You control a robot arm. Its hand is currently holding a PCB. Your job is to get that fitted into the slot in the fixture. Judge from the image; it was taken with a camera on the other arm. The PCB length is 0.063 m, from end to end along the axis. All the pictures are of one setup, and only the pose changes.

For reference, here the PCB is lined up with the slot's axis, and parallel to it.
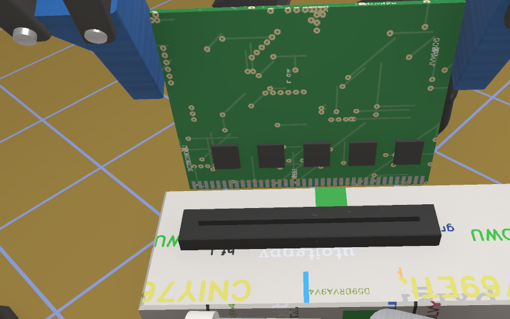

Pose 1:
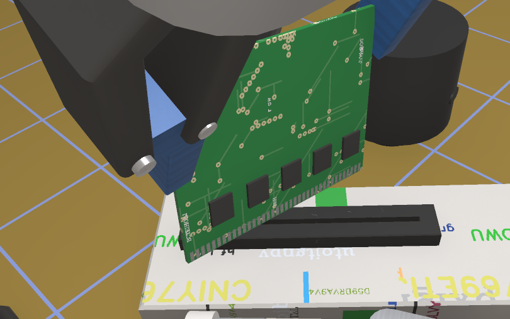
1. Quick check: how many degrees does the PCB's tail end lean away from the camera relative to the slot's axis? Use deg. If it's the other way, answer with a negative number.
8.9

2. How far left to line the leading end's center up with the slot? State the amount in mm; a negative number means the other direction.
-9

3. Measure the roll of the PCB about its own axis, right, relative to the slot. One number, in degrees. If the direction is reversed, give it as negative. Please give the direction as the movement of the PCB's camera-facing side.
40.8

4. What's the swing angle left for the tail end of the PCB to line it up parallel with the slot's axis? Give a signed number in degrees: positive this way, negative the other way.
1.3

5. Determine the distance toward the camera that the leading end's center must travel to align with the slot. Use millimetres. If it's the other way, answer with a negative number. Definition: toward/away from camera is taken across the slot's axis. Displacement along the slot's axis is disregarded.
1

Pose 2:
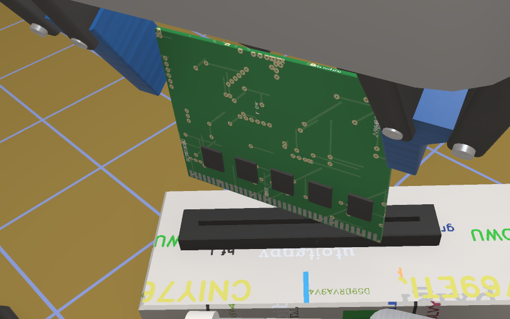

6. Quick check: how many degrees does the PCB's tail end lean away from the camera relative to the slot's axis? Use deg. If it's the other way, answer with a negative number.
0.0

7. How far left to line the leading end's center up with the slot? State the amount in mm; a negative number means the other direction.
-10

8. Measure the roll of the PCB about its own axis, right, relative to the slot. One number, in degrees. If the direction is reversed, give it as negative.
-26.5

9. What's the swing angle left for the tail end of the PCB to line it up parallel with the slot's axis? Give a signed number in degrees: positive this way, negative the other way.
0.0

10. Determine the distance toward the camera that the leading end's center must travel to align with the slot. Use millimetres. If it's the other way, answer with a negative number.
8

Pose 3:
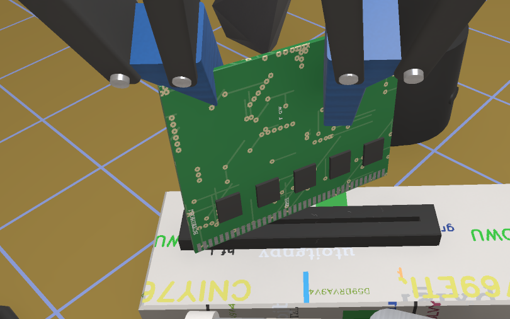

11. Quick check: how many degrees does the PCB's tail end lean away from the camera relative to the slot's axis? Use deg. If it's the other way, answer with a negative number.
4.4

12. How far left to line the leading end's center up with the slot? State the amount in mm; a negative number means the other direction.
-4

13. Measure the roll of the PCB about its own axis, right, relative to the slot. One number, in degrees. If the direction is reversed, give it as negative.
29.3

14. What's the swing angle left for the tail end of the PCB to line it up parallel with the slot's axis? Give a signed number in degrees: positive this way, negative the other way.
-0.1

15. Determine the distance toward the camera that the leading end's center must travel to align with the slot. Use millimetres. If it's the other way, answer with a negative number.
3

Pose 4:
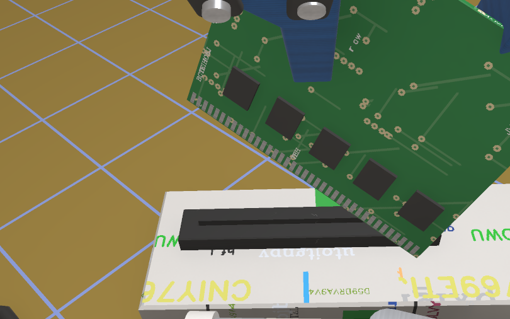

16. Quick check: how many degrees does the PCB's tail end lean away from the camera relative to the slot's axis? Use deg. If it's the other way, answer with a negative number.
-2.4

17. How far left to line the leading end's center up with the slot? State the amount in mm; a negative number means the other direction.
-2

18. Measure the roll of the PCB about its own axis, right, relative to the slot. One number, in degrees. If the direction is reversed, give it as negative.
-27.4

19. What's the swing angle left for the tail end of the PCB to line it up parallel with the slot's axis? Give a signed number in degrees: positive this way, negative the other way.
23.7

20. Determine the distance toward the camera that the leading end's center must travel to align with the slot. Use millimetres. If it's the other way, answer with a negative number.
-17

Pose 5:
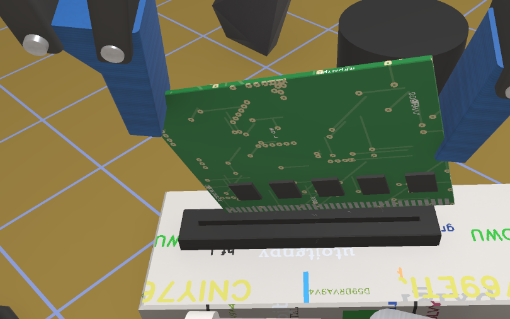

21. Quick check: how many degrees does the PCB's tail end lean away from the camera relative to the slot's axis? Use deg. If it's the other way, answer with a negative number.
-12.2

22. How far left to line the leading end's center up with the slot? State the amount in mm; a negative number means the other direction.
8

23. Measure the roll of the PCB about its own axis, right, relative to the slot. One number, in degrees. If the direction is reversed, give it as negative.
-10.6

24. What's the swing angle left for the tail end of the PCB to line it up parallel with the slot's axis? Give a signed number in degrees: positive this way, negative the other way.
-16.3

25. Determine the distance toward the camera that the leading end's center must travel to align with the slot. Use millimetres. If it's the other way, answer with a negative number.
-3

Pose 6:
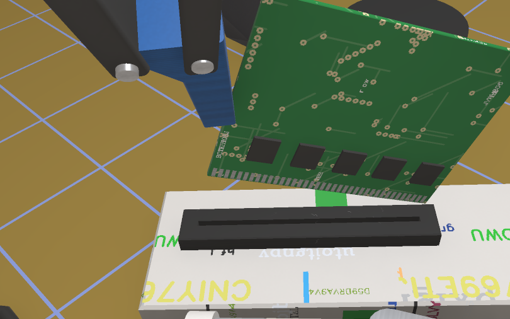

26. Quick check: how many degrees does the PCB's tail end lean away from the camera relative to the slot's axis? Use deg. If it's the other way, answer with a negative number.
-0.5

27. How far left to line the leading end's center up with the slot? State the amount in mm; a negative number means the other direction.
5

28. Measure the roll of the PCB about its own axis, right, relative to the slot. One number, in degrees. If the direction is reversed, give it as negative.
7.9

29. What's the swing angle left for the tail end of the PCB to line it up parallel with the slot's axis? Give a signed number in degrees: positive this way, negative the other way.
20.4

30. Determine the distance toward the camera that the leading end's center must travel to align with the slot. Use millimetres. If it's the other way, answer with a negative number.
0

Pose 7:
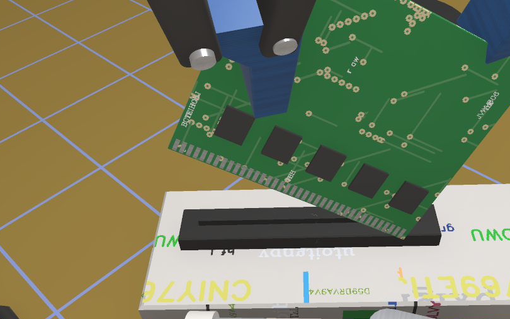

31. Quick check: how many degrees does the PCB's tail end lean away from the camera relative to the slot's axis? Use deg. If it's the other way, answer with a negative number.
12.2

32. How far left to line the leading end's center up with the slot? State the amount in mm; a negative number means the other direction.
-5

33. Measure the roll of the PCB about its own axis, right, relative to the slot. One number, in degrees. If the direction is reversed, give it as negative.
0.0

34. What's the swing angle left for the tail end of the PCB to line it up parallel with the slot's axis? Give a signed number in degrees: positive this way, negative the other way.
28.5

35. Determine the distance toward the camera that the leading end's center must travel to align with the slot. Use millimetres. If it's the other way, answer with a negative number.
-15
